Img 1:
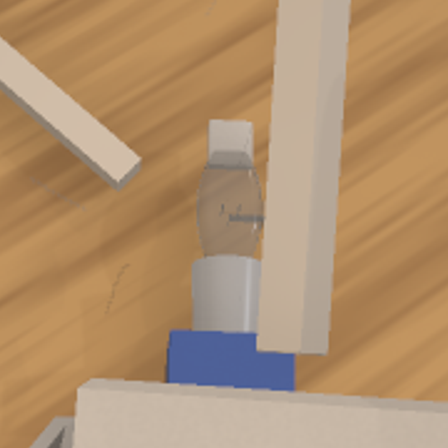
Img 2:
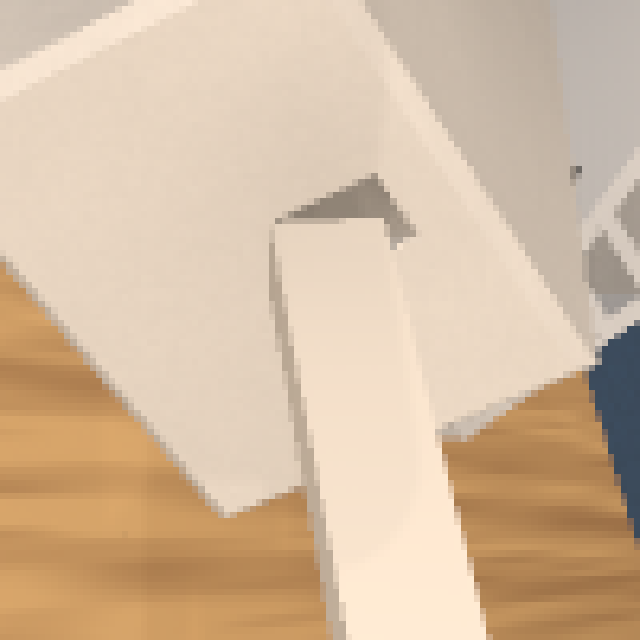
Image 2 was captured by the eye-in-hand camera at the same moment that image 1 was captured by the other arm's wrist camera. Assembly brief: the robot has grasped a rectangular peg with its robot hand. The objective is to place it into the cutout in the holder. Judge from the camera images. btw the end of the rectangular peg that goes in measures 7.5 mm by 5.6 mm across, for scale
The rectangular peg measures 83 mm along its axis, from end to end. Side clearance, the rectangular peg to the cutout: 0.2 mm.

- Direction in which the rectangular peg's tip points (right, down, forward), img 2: [-0.12, -0.68, 0.73]
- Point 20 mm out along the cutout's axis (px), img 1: (278, 229)
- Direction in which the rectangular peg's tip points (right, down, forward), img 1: [-0.06, 1.00, 0.01]
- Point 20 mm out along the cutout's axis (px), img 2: (349, 429)
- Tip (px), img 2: (325, 253)
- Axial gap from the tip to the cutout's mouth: 5.2 mm
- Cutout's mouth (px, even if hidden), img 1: (268, 396)
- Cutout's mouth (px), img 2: (345, 229)
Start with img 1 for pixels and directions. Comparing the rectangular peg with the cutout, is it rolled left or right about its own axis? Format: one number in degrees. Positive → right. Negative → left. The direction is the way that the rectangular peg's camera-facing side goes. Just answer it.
-31
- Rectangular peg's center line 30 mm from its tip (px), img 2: (390, 556)
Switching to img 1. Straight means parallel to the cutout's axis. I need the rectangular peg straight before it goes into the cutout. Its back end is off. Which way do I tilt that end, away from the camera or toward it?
Away from the camera.
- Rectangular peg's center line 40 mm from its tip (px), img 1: (314, 13)
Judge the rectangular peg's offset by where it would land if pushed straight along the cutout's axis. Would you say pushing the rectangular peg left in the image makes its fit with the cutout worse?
No
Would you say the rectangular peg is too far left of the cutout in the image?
No
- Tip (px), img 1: (292, 353)
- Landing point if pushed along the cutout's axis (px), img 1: (289, 397)
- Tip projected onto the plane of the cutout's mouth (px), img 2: (324, 205)
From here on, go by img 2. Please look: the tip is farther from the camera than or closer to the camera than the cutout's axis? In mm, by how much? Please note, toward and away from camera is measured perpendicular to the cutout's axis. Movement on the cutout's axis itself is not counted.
Closer, 2.1 mm
